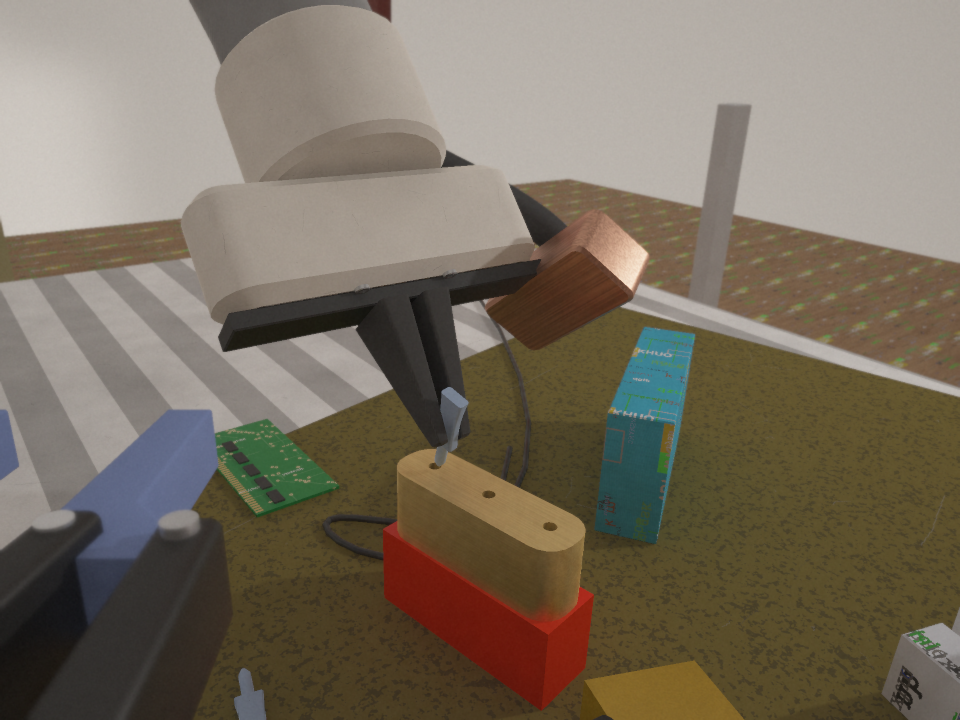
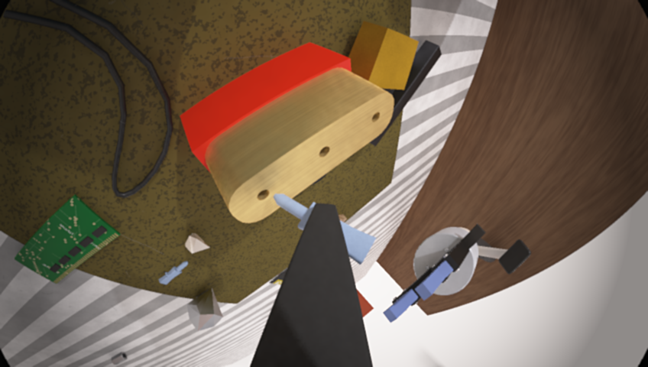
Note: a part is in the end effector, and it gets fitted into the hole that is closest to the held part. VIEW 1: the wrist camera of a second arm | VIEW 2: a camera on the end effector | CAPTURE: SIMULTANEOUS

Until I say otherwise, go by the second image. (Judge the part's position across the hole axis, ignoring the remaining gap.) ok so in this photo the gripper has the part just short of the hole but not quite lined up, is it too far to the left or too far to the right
too far to the right
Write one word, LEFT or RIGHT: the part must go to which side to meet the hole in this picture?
LEFT
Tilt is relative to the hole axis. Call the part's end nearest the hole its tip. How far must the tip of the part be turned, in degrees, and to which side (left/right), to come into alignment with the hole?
20 degrees, right
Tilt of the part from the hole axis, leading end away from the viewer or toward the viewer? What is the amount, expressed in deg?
toward, 9°
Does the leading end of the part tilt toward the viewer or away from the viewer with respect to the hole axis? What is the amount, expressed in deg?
toward, 9°
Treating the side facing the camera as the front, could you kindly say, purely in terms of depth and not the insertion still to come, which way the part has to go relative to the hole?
Toward the front
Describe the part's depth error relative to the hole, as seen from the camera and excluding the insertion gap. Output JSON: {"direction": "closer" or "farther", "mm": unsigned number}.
{"direction": "farther", "mm": 1}
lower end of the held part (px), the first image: (439, 464)
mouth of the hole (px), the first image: (434, 466)
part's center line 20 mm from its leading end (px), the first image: (447, 427)
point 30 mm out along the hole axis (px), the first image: (435, 389)
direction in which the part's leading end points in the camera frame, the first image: [-0.18, 0.72, 0.67]
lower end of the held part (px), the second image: (274, 195)
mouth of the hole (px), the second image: (263, 195)
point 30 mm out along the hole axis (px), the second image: (317, 268)
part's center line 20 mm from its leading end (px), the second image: (326, 227)
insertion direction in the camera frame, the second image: [-0.61, -0.63, 0.48]
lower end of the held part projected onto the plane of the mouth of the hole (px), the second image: (271, 191)
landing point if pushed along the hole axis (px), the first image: (438, 470)
